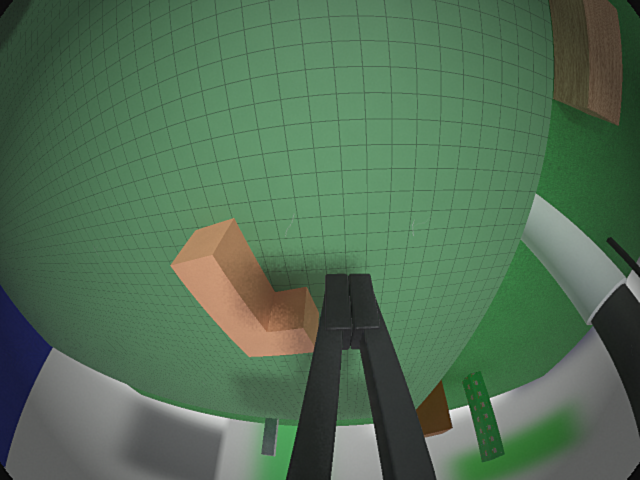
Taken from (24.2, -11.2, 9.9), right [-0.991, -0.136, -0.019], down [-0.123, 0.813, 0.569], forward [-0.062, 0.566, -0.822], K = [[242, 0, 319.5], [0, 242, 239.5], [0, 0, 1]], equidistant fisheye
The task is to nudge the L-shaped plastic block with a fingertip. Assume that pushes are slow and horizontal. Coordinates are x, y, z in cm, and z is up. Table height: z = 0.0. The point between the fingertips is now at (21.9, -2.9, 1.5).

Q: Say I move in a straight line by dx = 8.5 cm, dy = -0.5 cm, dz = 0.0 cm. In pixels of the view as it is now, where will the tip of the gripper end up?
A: (181, 256)

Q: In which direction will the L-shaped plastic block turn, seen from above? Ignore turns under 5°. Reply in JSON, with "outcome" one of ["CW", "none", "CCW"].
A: {"outcome": "CCW"}
